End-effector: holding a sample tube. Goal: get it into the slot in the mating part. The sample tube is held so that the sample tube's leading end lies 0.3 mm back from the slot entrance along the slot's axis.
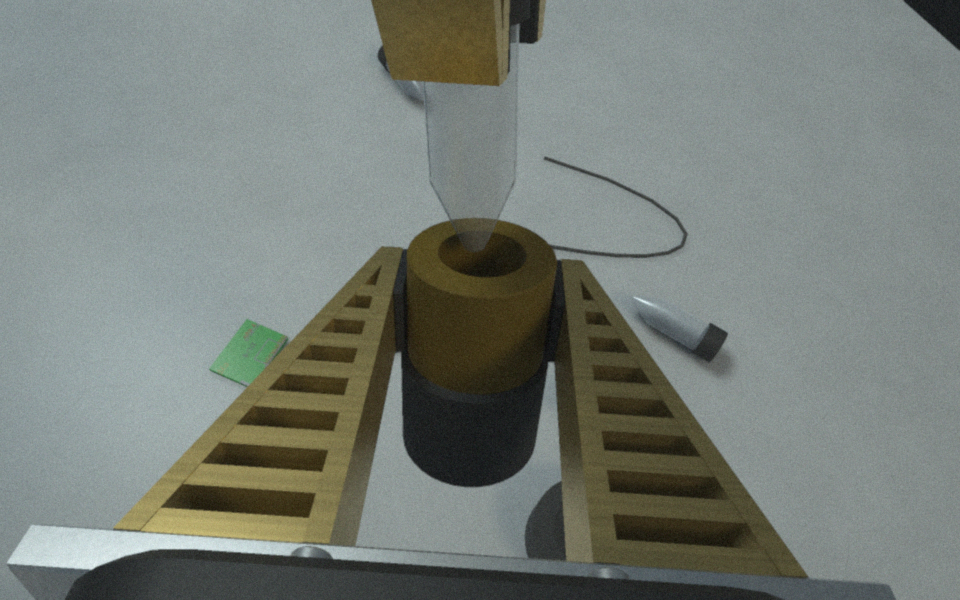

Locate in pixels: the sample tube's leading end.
(474, 246)
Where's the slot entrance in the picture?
(482, 252)
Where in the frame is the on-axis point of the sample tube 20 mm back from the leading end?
(472, 150)
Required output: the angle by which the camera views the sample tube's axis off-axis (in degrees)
60
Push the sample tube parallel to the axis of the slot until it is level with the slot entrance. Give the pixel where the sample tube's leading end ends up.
(474, 248)
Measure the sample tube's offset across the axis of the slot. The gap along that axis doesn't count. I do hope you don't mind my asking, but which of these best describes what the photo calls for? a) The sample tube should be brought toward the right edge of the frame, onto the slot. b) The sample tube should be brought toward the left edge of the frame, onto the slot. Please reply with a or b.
a
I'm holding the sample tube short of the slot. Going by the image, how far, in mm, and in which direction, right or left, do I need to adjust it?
2 mm, right
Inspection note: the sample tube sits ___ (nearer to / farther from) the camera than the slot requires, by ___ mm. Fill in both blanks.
Farther from, 2 mm
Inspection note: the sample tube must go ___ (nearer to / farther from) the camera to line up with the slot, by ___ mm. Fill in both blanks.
Nearer to, 2 mm
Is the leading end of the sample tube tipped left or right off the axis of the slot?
Right
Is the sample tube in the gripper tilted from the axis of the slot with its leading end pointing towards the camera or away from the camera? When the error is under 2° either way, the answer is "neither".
neither
